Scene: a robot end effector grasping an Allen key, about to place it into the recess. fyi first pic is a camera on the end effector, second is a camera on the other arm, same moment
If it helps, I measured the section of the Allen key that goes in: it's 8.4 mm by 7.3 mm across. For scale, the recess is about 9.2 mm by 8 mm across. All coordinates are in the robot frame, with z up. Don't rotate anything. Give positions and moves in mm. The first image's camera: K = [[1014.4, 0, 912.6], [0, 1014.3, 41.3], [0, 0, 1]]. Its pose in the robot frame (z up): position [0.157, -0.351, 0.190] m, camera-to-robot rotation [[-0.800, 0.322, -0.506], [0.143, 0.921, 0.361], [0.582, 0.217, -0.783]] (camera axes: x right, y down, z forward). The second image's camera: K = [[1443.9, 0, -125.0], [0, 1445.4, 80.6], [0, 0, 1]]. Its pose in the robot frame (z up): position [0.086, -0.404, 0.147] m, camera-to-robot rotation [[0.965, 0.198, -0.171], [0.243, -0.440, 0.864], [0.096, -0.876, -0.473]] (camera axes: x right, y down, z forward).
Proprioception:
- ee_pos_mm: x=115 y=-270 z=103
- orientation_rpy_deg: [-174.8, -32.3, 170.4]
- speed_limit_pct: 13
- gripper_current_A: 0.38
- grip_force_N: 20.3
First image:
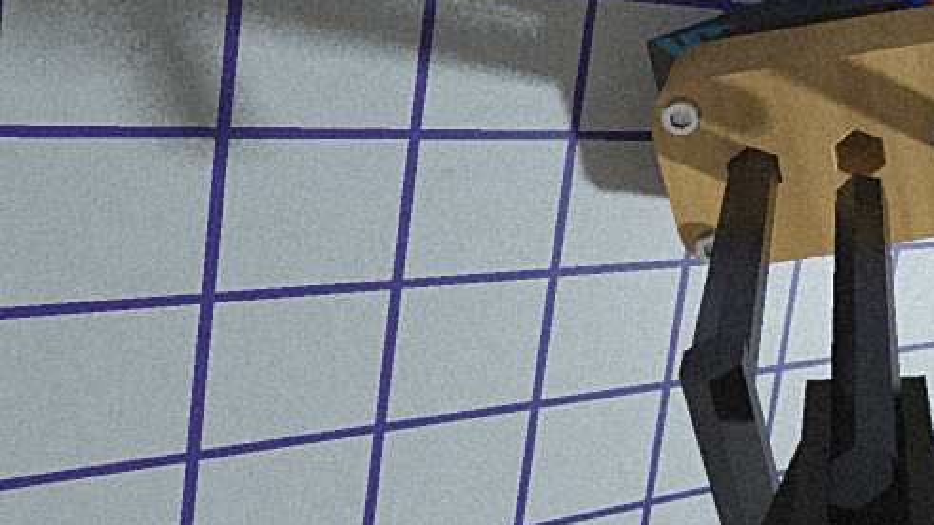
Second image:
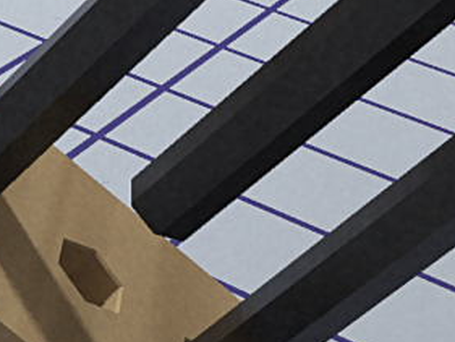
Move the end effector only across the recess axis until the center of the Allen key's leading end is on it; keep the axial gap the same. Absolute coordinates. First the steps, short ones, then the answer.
Now at x=115 y=-270 z=103
Move by x=0 y=-2 z=0
x: 115 + 0 = 115
y: -270 - 2 = -272
z: 103 + 0 = 103
Answer: x=115 y=-272 z=103
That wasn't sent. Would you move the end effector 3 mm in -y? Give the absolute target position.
x=115 y=-273 z=103
